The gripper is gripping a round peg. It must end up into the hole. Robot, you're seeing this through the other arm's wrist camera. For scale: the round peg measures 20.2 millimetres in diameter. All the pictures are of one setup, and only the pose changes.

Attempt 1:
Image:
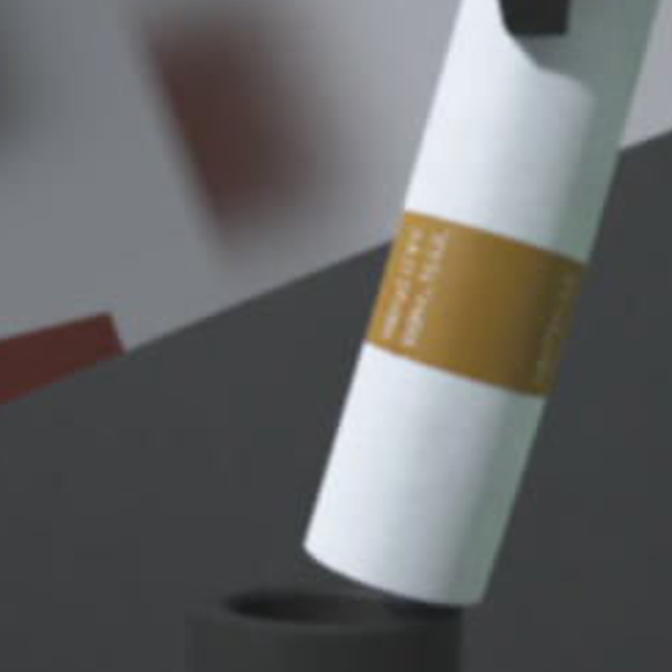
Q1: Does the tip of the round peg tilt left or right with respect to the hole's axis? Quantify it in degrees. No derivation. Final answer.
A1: left, 16°

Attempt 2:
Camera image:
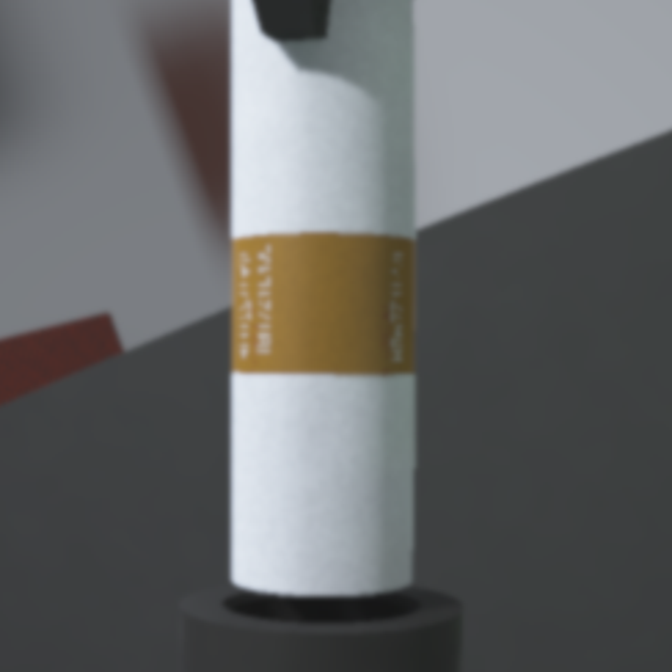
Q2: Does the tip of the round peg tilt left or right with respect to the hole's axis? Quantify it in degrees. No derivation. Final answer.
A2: 0°

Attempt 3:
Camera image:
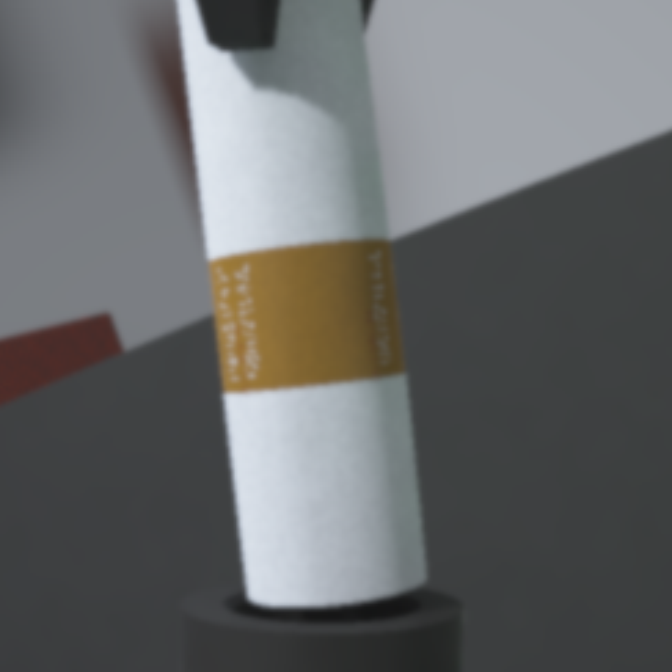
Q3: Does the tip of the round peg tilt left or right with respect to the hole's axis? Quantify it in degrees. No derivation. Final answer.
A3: right, 7°

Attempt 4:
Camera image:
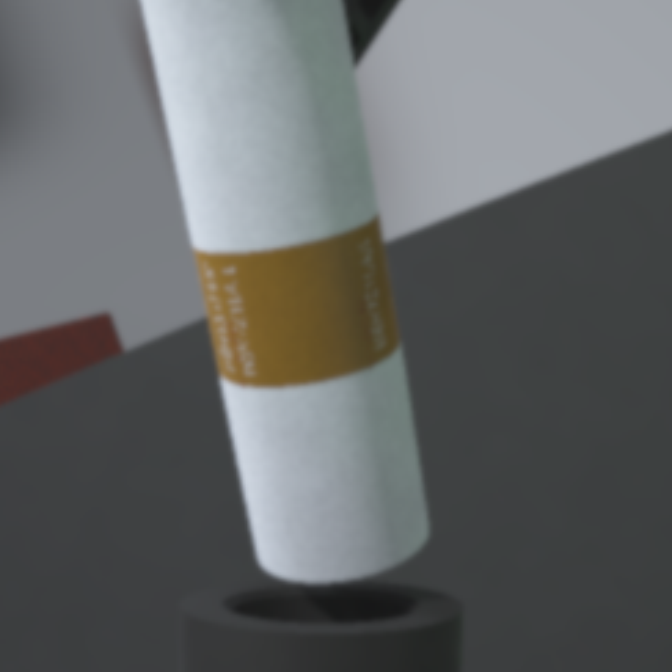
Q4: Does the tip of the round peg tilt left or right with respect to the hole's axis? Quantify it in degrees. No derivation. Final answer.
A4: right, 10°
